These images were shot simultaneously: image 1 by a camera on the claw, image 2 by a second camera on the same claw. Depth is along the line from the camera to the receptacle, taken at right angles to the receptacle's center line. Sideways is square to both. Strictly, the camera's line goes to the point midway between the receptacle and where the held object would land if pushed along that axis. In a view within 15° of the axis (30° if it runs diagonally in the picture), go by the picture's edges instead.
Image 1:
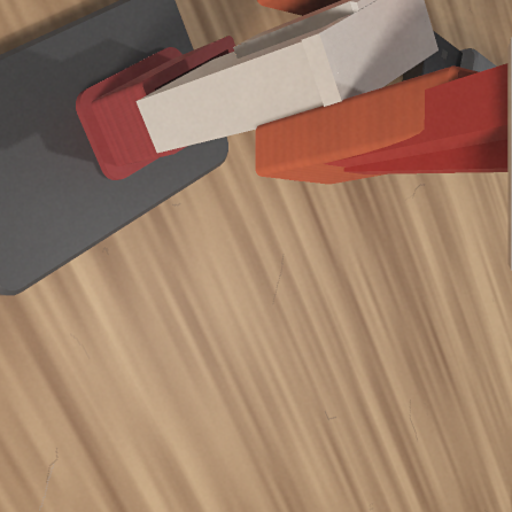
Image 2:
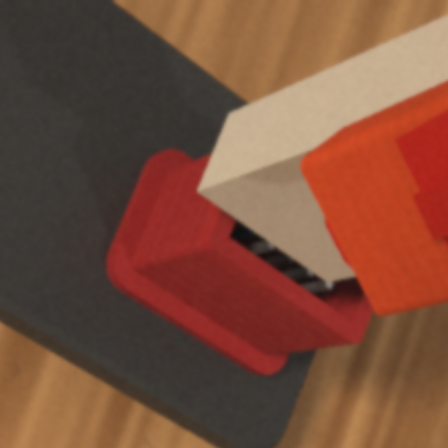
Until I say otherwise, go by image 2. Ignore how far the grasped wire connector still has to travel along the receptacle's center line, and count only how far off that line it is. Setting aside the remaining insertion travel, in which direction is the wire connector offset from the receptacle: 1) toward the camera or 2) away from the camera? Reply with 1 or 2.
1

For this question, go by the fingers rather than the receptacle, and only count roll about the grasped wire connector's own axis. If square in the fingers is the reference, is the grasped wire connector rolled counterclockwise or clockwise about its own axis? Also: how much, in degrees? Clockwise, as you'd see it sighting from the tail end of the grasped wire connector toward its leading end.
Counterclockwise, 31 deg

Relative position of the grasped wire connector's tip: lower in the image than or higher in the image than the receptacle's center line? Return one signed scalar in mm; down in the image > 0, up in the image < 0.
-4
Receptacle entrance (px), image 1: (201, 93)
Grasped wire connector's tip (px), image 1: (184, 105)
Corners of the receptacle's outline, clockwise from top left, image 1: (154, 88), (227, 49), (245, 97), (174, 140)
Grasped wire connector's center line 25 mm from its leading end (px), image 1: (347, 53)
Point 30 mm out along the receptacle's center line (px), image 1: (403, 26)
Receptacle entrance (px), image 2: (307, 243)
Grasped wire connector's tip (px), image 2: (277, 200)
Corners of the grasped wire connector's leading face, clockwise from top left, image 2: (226, 114), (353, 208), (324, 282), (194, 192)
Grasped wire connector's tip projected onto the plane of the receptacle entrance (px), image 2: (258, 206)
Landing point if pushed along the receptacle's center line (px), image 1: (172, 109)

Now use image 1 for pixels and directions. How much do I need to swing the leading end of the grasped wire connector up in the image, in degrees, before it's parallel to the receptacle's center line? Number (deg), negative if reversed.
0
